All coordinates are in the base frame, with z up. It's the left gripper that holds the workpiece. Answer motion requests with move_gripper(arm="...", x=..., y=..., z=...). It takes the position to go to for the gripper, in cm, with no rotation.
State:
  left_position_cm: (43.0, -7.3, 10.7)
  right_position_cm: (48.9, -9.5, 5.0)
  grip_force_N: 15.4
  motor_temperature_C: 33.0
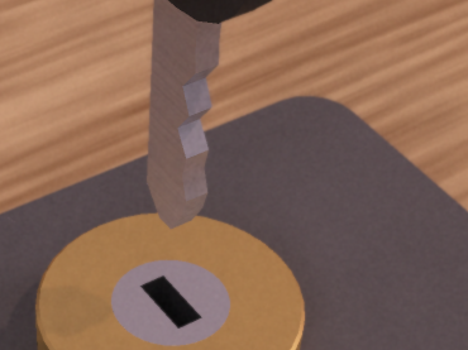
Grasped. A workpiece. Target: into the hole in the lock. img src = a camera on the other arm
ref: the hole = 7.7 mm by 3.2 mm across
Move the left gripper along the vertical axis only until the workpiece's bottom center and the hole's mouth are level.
move_gripper(arm="left", x=43.0, y=-7.3, z=9.5)
